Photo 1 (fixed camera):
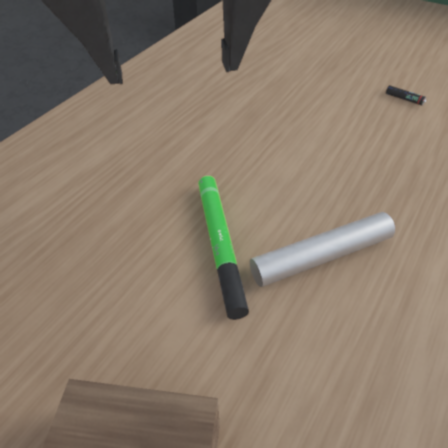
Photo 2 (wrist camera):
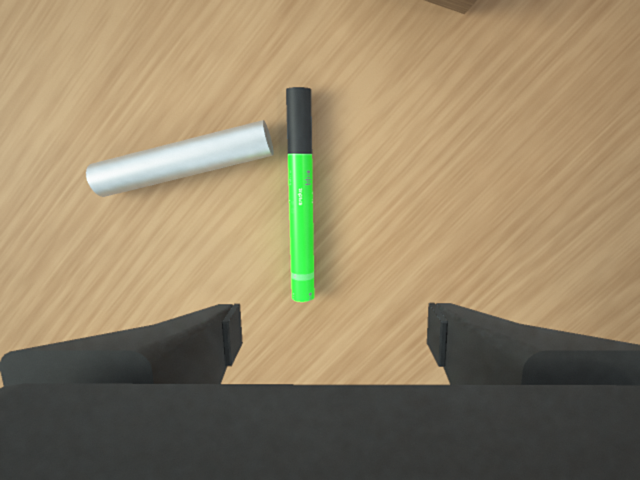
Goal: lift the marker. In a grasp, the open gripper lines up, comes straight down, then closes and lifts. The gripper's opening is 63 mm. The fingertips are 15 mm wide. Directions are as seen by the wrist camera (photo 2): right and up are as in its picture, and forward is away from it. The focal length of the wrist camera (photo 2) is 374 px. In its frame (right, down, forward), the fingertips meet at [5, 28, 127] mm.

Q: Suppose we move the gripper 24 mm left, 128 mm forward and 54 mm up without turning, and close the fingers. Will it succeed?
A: Yes

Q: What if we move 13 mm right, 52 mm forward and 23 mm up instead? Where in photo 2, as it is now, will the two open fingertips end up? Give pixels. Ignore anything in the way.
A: [291, 252] and [422, 251]

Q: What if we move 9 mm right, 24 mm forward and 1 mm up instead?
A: [276, 307] and [433, 307]
